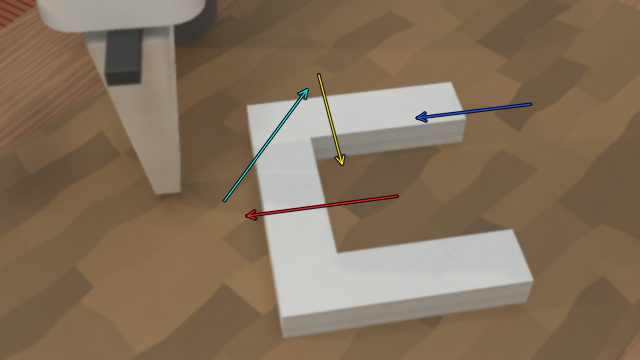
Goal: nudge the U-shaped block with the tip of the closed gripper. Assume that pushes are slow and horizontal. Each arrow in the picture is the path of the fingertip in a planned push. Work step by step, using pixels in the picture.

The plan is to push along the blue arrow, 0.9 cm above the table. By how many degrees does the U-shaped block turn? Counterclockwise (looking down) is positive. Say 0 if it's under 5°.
Center of mass: [355, 199]
Path: [530, 104] to [417, 117]
Looking along the push, its line passes 3.9 cm right of the center of mass.
Pushing on the right turns it counterclockwise.
Answer: 10
